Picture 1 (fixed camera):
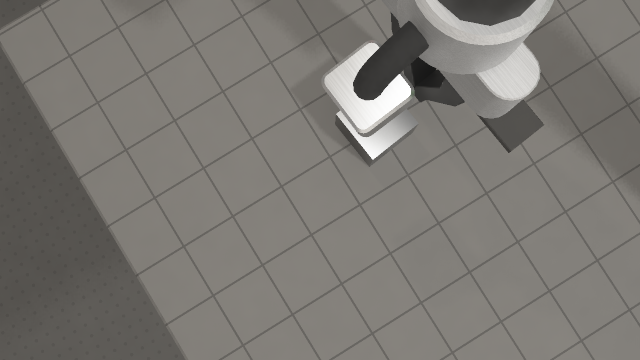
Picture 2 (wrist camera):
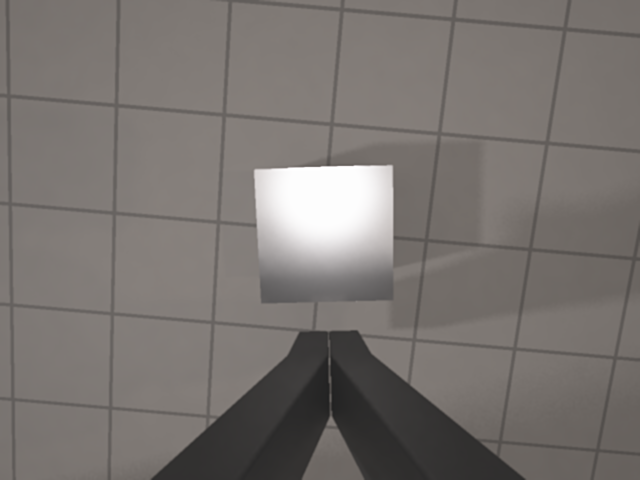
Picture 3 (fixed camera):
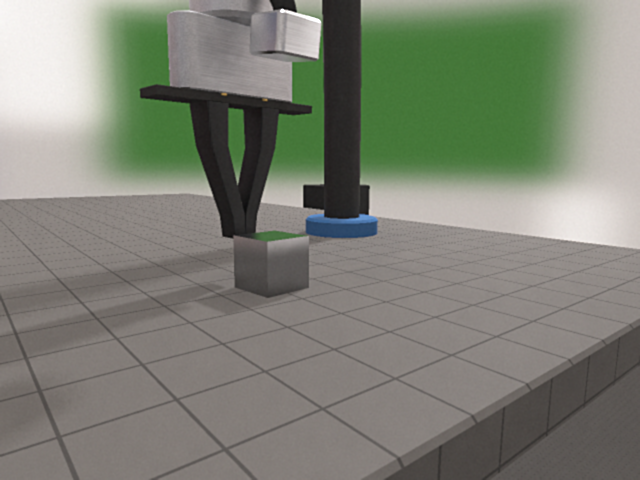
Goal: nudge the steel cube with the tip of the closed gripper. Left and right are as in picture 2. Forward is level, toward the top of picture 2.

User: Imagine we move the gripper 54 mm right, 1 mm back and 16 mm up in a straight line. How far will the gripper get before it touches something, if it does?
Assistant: All the way
